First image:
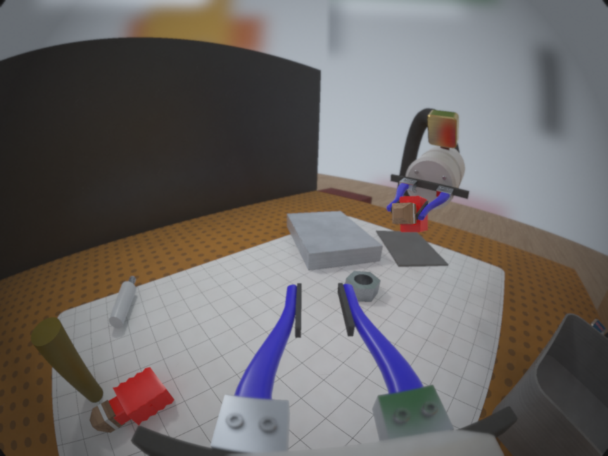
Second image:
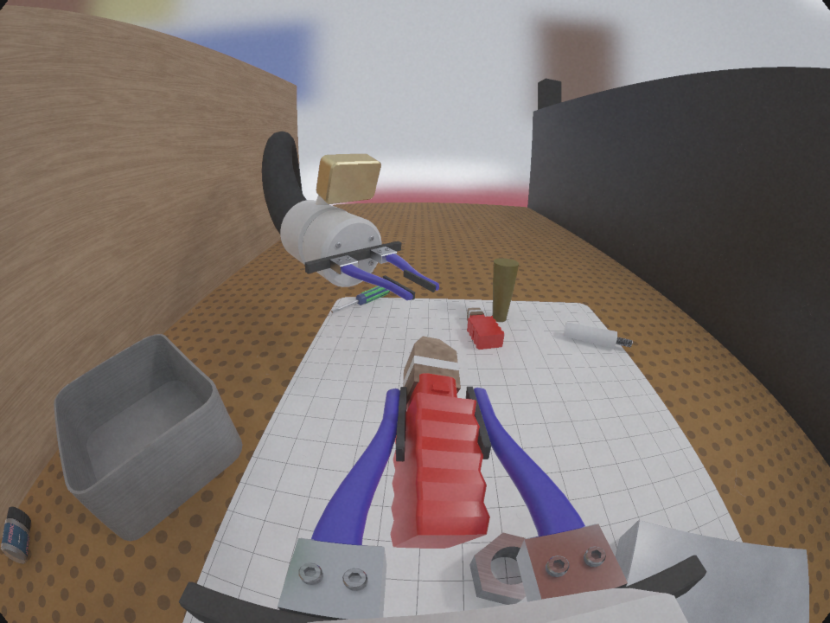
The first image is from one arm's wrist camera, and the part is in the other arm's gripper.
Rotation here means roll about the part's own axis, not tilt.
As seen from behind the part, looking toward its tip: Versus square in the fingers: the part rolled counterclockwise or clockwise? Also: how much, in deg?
Clockwise, 15°
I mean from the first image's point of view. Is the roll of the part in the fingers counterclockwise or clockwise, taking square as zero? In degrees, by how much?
Counterclockwise, 15°
